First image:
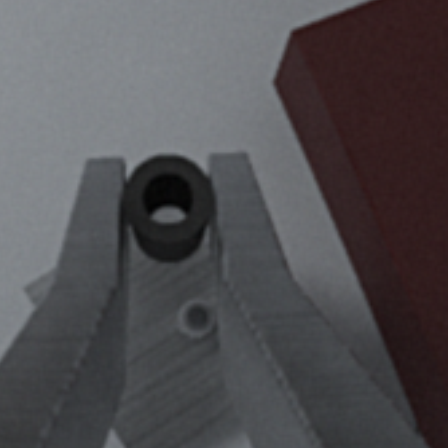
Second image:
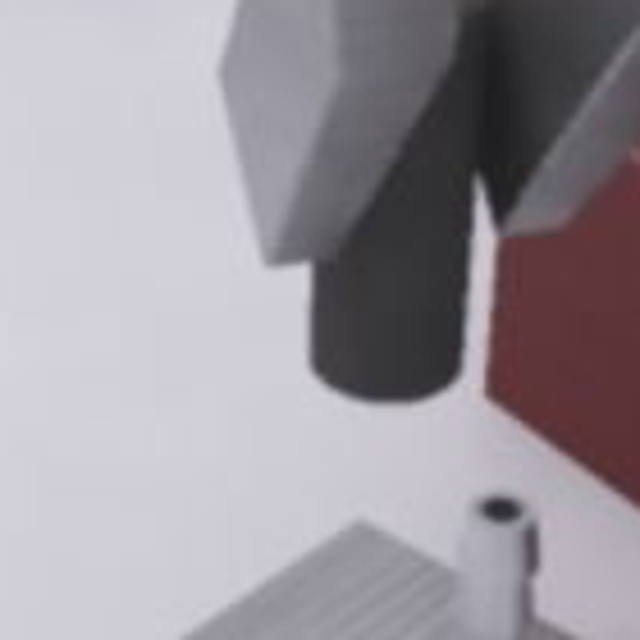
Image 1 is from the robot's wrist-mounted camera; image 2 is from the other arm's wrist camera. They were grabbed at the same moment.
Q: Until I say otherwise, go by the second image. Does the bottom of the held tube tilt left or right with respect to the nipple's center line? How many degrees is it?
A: 0 degrees
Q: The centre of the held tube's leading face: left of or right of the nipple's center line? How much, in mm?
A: left, 8 mm
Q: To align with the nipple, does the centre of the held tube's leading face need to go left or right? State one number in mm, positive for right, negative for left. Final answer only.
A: 8
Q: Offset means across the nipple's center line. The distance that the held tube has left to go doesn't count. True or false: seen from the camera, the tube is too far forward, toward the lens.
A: False
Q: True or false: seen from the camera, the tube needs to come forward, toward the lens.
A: True
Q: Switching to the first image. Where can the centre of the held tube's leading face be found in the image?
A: (169, 227)
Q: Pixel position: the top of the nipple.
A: (197, 316)
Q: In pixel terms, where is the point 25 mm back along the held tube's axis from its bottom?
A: (168, 201)
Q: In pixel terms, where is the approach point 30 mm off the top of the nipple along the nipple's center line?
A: (203, 308)
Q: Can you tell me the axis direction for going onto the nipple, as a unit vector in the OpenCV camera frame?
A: [0.03, 0.24, 0.97]
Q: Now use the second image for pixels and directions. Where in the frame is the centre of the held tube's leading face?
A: (385, 362)
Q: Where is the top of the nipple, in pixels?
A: (502, 509)
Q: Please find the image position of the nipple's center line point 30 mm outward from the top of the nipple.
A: (537, 105)
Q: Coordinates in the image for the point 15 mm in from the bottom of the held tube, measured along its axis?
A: (396, 171)
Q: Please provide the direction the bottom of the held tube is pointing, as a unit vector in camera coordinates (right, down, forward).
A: [-0.02, 0.83, 0.56]
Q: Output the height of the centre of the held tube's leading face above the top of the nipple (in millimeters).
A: 4 mm
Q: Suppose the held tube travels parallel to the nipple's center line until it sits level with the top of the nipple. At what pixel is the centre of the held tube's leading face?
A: (383, 406)
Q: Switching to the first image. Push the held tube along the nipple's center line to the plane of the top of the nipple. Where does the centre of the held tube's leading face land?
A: (169, 230)
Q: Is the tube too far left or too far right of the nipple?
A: left
